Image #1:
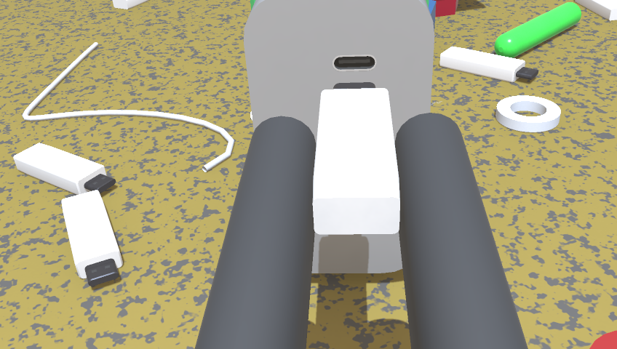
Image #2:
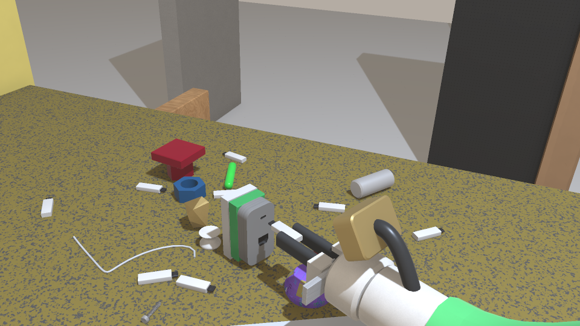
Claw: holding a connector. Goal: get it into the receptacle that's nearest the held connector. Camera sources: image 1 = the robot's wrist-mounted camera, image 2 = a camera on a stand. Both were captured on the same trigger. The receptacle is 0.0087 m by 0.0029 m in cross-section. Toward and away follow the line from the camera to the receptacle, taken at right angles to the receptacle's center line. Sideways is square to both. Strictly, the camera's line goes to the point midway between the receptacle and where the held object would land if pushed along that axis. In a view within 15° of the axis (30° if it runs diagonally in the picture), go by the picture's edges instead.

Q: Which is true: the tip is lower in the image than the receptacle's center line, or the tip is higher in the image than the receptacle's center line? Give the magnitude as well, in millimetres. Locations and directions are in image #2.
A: lower, 0.2 mm
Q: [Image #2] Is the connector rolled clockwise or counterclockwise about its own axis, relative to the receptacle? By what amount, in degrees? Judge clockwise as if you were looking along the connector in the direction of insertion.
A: 0°
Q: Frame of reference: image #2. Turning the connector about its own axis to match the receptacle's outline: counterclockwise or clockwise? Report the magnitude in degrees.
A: 0°
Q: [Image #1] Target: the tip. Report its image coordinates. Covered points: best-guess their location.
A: (354, 87)
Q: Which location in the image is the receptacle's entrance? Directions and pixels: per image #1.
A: (354, 62)
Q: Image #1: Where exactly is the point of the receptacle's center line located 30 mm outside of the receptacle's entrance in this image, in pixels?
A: (355, 129)
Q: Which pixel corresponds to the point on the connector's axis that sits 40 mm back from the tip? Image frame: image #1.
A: (356, 205)
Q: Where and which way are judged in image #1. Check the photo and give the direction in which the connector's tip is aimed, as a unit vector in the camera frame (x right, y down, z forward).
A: [0.06, -0.54, 0.84]
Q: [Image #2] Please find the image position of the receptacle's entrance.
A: (263, 217)
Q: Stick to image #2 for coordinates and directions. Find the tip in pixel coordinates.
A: (270, 222)
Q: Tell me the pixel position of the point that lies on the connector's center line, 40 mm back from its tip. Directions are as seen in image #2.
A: (296, 238)
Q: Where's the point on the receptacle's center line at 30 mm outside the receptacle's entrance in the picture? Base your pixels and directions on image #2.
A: (281, 229)
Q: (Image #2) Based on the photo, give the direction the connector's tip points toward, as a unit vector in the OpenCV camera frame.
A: [-0.69, -0.36, 0.63]
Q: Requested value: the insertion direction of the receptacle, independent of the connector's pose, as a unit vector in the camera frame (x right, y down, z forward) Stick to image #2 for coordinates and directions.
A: [-0.69, -0.35, 0.63]
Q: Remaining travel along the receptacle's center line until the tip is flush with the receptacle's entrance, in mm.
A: 12.5 mm
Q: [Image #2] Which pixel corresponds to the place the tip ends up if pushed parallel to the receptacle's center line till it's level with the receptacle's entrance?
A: (263, 217)
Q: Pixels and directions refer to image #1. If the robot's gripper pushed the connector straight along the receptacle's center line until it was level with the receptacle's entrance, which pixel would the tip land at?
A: (354, 63)
